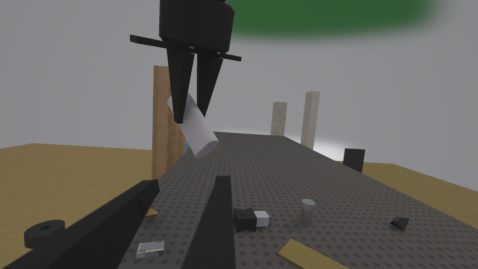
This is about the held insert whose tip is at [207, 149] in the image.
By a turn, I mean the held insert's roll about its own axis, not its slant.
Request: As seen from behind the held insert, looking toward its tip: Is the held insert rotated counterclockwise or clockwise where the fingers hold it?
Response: Counterclockwise

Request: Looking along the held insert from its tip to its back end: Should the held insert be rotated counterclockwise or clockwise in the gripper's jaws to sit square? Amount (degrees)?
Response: Counterclockwise, 19°

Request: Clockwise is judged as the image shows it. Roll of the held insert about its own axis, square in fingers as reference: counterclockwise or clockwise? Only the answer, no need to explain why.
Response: Clockwise

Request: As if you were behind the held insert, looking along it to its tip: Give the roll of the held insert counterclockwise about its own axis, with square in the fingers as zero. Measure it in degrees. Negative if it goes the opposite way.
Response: +19
